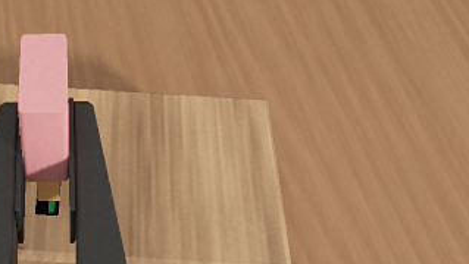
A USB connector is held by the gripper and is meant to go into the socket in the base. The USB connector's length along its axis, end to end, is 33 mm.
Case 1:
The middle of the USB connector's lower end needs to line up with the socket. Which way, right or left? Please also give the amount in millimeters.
0 mm
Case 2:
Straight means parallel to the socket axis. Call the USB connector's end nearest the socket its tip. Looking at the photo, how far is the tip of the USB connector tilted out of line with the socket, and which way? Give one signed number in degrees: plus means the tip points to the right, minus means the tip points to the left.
2°
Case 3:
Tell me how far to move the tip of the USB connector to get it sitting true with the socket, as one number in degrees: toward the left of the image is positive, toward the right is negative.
2°
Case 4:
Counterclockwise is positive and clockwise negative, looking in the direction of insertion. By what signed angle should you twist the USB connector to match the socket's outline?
-4°
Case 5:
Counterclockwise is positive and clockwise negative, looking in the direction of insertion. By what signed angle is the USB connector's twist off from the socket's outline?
+4°
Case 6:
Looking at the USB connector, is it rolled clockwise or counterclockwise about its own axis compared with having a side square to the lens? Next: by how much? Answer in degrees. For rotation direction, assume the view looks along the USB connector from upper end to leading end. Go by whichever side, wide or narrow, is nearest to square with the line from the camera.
clockwise, 3°
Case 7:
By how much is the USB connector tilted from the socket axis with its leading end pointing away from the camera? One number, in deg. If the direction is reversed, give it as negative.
-1
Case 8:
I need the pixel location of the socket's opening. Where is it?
(48, 190)
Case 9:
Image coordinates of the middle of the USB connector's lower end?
(49, 177)
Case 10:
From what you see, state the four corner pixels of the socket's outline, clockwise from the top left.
(39, 165), (62, 166), (58, 216), (34, 214)
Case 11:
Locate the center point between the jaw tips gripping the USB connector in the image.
(46, 116)
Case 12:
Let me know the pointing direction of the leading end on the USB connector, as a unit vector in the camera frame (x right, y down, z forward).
[0.02, 0.63, 0.78]
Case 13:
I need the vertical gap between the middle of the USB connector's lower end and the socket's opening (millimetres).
5 mm
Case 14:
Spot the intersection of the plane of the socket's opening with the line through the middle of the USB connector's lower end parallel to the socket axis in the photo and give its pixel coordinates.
(48, 190)
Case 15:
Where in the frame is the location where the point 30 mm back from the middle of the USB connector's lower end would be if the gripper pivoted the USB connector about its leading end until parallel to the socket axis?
(50, 84)
